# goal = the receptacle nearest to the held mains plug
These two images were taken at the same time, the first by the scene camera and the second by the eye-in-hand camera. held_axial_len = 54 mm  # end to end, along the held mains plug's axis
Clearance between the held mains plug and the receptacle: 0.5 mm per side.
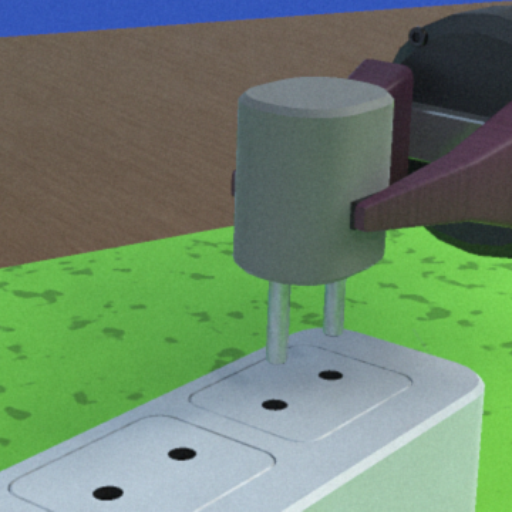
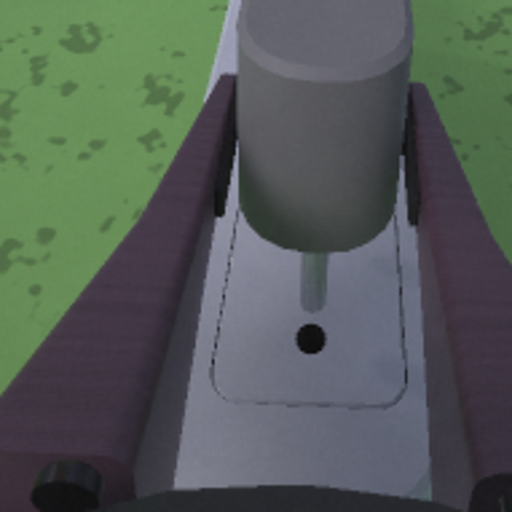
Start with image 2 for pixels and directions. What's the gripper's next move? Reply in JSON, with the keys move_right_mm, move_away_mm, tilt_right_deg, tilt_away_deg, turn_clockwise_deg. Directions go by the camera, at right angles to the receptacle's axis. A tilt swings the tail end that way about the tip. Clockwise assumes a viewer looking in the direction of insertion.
{"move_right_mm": 0.0, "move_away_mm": 0.0, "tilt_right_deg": 0, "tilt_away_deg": 0, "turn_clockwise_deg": 0}

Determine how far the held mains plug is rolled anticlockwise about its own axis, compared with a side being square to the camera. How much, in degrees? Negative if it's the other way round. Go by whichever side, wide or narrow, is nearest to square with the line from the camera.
0
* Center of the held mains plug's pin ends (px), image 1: (305, 347)
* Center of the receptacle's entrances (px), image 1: (303, 389)
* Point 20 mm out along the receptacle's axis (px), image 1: (307, 298)
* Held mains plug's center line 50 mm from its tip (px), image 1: (316, 110)
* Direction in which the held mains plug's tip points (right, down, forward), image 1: [-0.07, 0.97, 0.23]
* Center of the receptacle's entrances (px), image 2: (313, 287)
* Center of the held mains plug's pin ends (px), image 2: (315, 251)
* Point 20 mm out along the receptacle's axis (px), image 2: (317, 209)
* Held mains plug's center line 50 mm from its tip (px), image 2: (325, 22)
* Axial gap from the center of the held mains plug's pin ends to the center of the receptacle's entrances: 9 mm
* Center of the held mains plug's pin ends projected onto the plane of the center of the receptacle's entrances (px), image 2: (313, 287)
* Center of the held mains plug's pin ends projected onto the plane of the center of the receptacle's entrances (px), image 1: (303, 389)
